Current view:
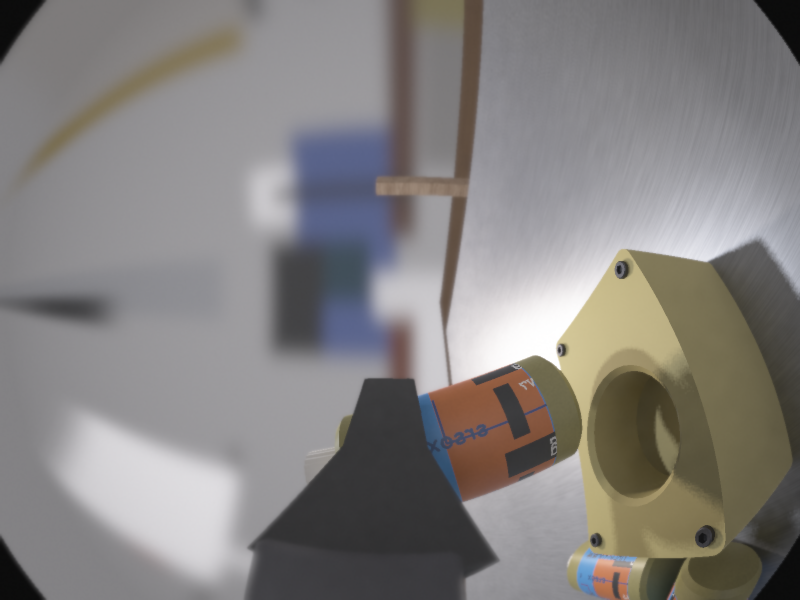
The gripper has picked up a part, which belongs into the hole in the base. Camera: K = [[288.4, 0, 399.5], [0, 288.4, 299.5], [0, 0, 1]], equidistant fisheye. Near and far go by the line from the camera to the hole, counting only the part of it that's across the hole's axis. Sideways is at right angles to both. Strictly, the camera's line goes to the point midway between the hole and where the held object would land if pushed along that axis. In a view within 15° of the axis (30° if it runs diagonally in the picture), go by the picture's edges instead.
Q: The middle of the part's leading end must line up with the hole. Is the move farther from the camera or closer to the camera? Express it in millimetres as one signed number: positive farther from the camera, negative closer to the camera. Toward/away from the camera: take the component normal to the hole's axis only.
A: -9

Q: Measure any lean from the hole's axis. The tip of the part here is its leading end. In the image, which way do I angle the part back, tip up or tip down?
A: Tip down

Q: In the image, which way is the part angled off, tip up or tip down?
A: Tip up

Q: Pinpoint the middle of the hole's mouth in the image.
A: (626, 437)

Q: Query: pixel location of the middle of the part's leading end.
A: (554, 404)

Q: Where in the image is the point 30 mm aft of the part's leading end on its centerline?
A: (460, 442)

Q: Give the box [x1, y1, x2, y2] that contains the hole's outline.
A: [590, 371, 675, 500]

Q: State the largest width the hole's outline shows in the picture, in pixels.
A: 129 px

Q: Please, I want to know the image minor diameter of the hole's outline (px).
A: 85 px

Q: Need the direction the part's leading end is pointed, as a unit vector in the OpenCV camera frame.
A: [0.96, -0.29, 0.02]

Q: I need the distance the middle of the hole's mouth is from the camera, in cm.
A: 9.4 cm

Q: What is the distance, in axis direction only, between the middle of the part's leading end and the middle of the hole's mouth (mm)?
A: 19 mm

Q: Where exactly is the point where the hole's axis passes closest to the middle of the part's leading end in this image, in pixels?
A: (575, 451)

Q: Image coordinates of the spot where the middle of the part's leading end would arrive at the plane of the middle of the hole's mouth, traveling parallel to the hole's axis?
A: (602, 396)
